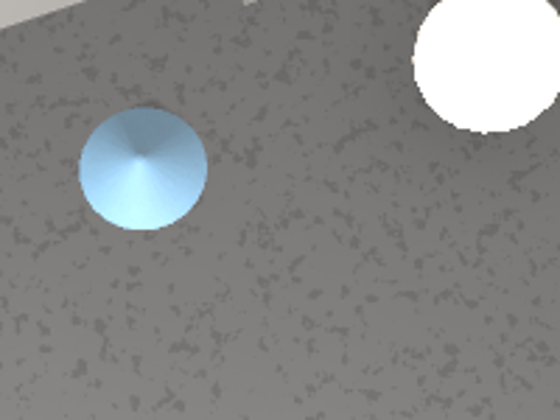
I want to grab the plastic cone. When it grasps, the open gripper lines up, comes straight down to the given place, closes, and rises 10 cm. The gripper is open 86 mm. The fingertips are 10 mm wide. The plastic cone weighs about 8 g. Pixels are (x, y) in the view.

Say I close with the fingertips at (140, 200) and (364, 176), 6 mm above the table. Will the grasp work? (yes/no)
no
